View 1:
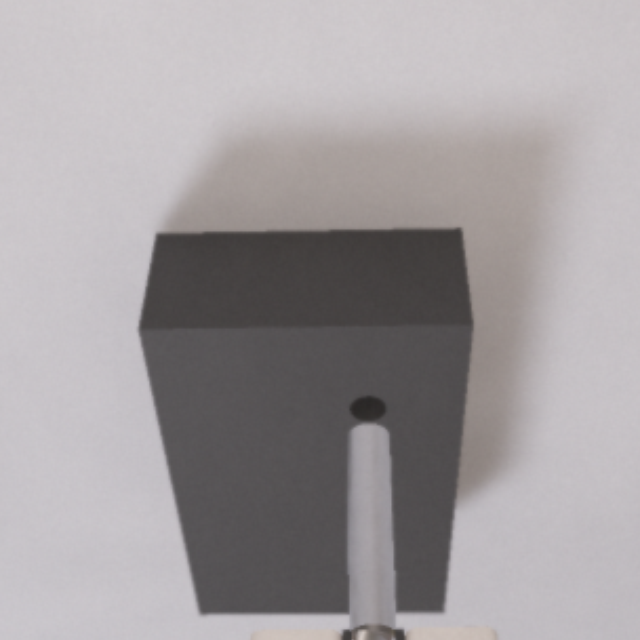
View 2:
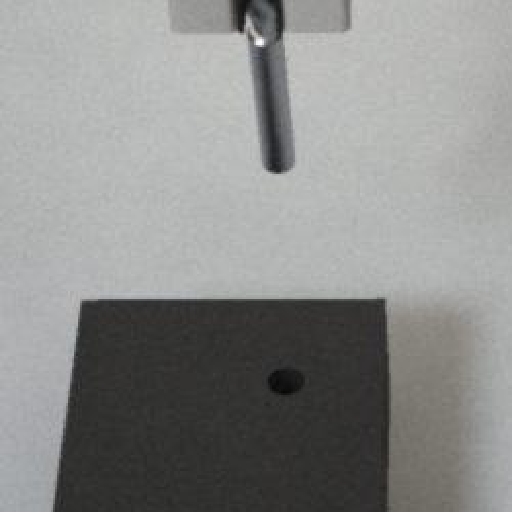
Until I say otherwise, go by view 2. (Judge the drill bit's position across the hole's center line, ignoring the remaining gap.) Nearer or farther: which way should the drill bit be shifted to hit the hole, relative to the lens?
Nearer
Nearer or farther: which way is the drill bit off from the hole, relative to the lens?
Farther
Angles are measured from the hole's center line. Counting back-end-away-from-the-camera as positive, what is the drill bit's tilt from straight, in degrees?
-4 degrees
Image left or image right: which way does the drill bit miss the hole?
Image right
